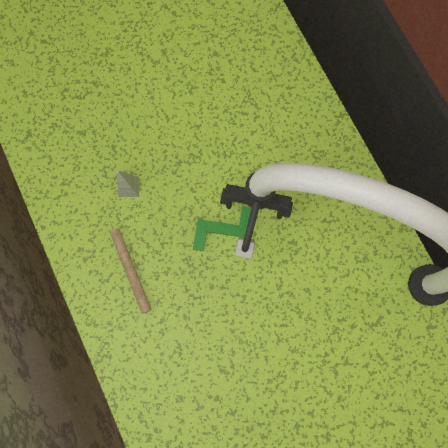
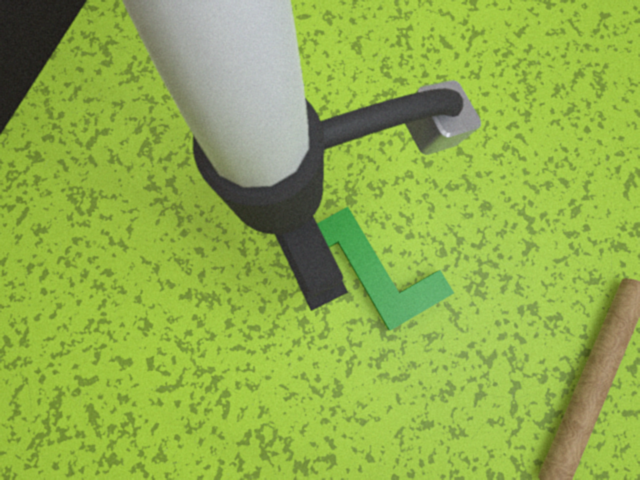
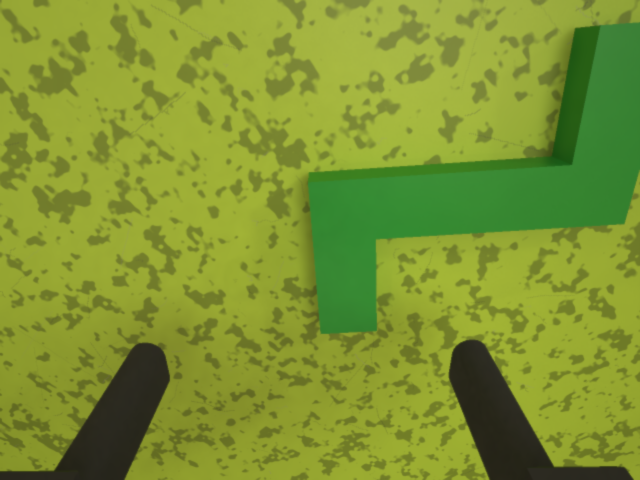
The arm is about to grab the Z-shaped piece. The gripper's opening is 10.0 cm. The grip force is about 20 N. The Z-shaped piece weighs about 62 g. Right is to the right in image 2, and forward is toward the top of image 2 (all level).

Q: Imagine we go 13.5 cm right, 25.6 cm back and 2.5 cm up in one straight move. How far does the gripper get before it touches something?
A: About 21.6 cm
